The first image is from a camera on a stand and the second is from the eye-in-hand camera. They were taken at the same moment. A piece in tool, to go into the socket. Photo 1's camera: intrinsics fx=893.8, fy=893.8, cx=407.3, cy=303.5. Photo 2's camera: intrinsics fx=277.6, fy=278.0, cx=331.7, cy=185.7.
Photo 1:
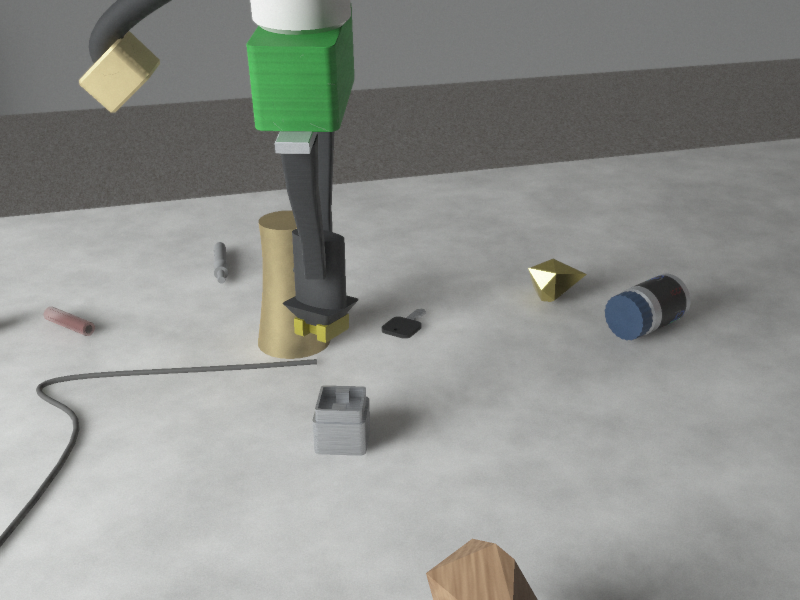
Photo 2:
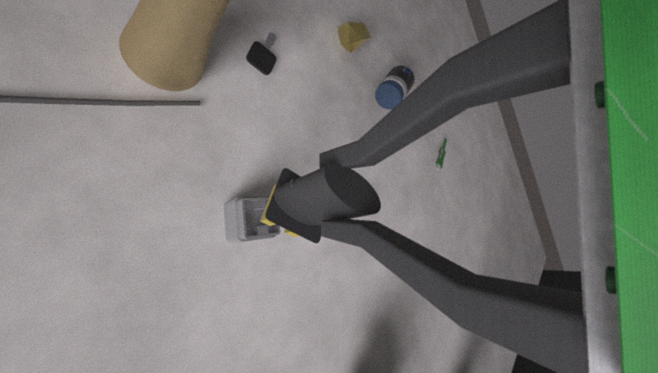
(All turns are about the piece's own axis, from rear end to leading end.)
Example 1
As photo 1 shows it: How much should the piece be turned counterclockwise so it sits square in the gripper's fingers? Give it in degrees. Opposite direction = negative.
29.1
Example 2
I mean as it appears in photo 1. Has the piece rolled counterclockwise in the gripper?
No
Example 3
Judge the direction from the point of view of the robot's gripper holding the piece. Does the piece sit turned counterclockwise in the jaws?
No
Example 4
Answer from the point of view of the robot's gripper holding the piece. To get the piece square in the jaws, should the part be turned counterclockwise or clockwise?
Counterclockwise
